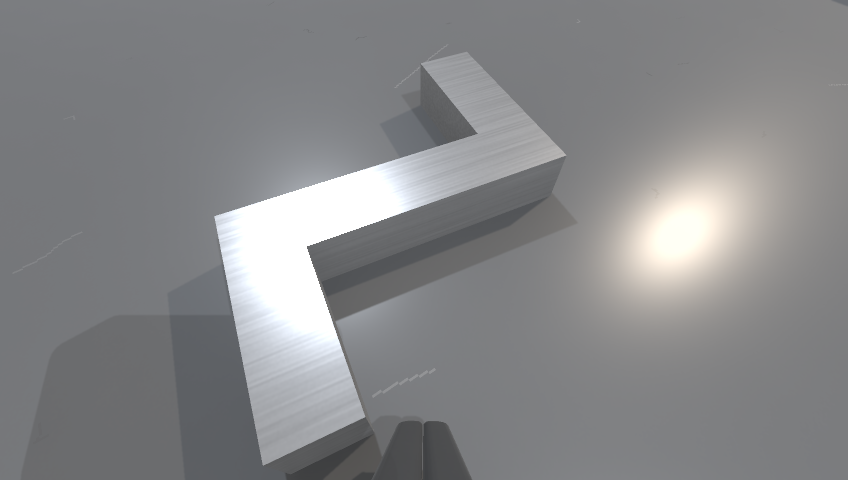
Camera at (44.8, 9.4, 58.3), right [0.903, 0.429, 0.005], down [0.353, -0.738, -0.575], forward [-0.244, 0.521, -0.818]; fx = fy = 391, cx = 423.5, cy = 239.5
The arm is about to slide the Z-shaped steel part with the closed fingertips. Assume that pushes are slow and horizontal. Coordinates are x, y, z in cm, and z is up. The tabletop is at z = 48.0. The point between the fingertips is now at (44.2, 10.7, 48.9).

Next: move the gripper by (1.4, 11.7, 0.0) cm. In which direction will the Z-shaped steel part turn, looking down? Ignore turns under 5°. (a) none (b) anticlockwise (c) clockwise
a

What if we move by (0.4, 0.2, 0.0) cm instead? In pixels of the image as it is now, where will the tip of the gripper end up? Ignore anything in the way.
(443, 435)
